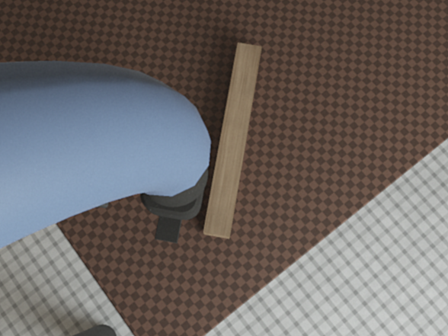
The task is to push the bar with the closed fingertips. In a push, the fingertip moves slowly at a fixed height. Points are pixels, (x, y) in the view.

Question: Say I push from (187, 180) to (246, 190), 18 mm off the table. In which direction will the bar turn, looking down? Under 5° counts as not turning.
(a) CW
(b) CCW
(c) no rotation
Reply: b
